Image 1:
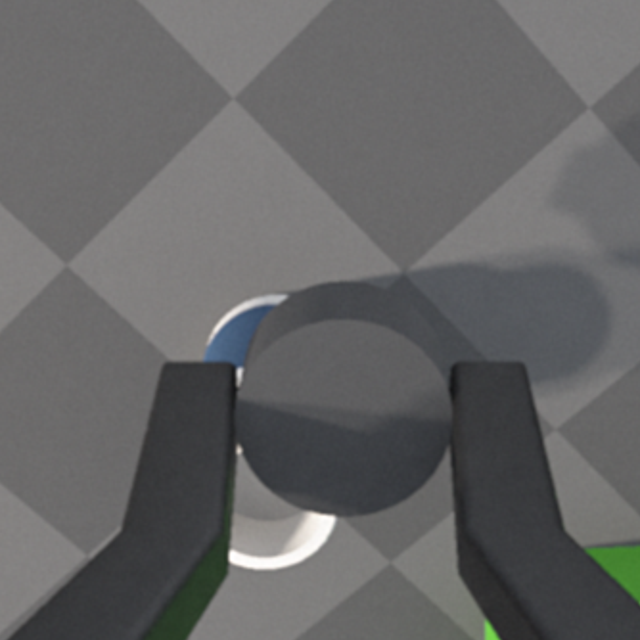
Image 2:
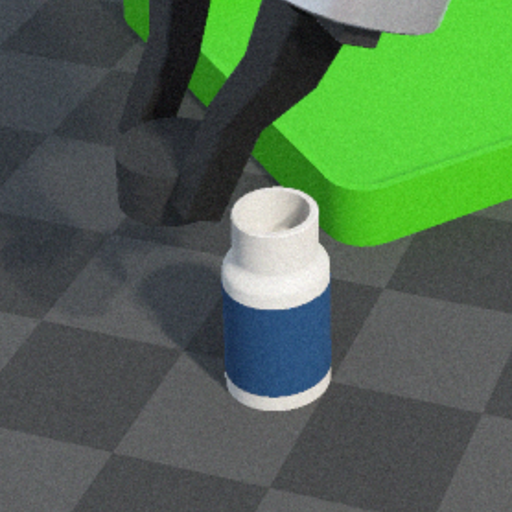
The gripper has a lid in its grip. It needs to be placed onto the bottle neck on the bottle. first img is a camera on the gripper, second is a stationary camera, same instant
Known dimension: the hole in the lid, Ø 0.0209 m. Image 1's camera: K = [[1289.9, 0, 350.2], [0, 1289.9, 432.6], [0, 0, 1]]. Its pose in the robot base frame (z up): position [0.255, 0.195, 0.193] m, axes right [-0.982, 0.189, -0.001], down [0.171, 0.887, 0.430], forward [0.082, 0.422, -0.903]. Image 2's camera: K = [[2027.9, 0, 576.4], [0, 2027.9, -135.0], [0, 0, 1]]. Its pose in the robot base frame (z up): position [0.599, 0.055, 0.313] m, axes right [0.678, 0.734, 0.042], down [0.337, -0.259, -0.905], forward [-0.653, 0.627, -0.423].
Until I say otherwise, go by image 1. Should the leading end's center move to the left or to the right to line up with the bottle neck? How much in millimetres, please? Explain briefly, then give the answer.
Leading end at (344, 376), bottle neck at (262, 505)
Gap along the axis ≈ 4.0 mm
Pushed straight on, it lands at (344, 363)
Its miss has a component of 70.3 px to the right
Scale that way ≈ 7.97 px/mm
Offset = 70.3 / 7.97 = 8.8 mm
Answer: 8.8 mm left
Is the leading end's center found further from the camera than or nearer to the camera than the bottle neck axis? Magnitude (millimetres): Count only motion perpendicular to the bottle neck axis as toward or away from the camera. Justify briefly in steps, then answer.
Image 1: leading end at (344, 376), bottle neck at (262, 505)
Image 2: leading end at (173, 195), bottle neck at (274, 210)
Let g be the gap along the axis, d the offset away from image 1's camera, and s the offset to the right in image 1
s ≈ 8.8 mm
In image 1 it looks -16.5 mm out along the axis: 0.48 g + 0.87 d - 0.05 s = -16.5
In image 2 it looks 4.4 mm out along the axis: 0.82 g + 0.18 d + 0.54 s = 4.4
Solving: g = 4.1 mm, d = -20.7 mm
Answer: 20.7 mm nearer
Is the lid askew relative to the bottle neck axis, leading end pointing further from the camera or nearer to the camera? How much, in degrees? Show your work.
Leading end at (344, 376)
10 mm back along its center line: (343, 410)
If it were straight, that would be at (343, 410)
The difference has a component of 0.0 px further from the camera
At about 8.1 px/mm, that's 0.0 / 8.1 = 0.0 mm
Its back end leans asin(0.0 / 10) = 0° that way
Answer: 0 degrees
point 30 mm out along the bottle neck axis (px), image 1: (245, 638)
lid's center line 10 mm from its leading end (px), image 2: (171, 158)
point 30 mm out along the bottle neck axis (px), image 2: (271, 96)
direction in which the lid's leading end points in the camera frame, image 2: [-0.04, 0.90, 0.42]
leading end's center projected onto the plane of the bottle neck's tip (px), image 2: (173, 211)
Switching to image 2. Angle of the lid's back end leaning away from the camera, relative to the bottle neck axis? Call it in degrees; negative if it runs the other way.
0
